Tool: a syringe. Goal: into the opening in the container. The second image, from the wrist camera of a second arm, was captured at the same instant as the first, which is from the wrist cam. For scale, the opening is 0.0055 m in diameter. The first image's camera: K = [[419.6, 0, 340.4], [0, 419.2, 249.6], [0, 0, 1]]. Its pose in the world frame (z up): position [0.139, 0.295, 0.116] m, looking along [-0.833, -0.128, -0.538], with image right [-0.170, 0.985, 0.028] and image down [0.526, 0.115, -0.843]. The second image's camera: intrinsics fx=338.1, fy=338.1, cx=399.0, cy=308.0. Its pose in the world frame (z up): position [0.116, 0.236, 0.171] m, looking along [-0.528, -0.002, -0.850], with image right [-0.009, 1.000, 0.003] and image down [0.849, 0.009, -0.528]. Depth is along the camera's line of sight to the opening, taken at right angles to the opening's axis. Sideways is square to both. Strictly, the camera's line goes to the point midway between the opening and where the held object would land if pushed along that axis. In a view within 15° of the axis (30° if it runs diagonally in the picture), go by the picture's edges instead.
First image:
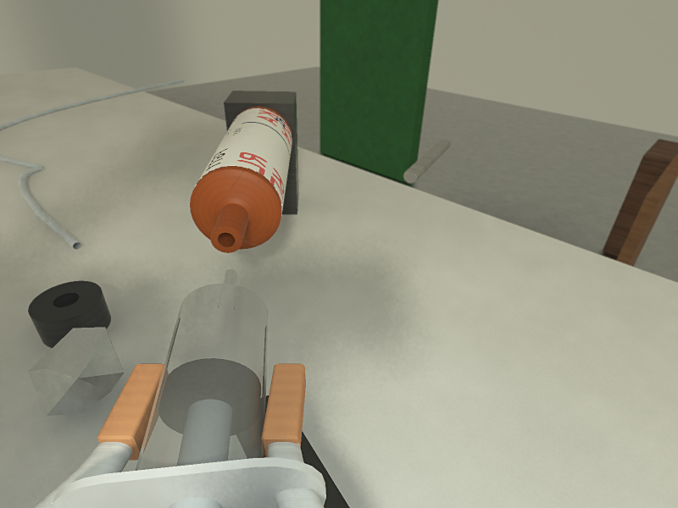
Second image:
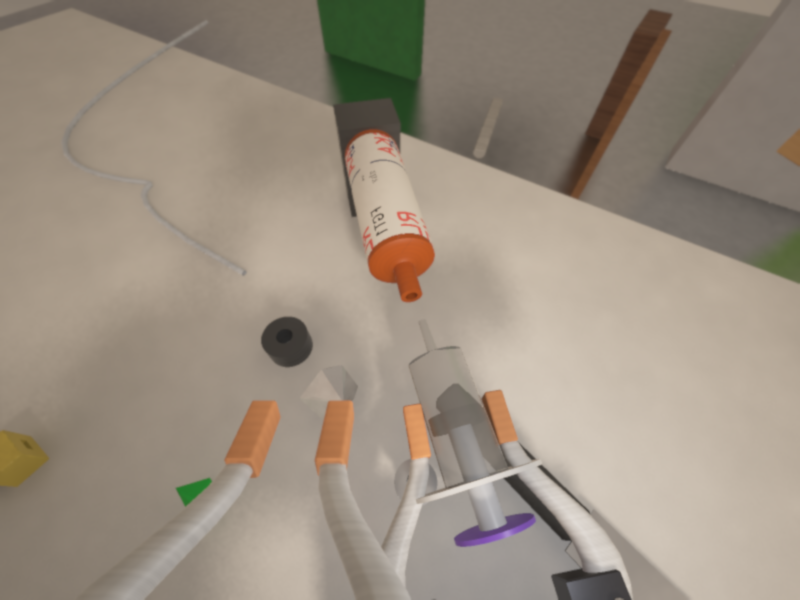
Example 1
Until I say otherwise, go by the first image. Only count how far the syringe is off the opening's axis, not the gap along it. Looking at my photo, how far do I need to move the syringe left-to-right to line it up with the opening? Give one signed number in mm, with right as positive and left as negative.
-4.5 mm
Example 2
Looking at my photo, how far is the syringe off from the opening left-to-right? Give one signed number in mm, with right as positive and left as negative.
+4.5 mm
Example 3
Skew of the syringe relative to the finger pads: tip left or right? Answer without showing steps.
Left
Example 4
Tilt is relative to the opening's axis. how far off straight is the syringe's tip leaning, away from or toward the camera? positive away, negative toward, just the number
-3°
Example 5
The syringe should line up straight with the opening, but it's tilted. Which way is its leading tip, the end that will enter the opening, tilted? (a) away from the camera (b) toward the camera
b
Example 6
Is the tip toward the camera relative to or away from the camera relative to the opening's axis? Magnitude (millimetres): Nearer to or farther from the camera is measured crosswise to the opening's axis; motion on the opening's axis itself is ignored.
Away, 4.6 mm
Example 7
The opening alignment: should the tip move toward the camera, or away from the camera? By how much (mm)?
Toward, 4.6 mm
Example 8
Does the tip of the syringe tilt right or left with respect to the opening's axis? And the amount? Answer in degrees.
Left, 5°
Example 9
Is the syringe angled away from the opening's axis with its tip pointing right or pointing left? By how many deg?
Left, 5°
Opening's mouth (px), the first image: (226, 239)
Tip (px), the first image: (231, 273)
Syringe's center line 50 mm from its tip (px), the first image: (208, 424)
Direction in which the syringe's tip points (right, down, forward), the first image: [-0.11, -0.59, 0.80]
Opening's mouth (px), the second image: (411, 296)
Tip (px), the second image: (422, 321)
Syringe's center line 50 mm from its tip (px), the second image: (462, 436)
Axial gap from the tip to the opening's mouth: 10.3 mm
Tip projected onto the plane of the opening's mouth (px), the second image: (416, 302)
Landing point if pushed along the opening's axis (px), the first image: (236, 255)
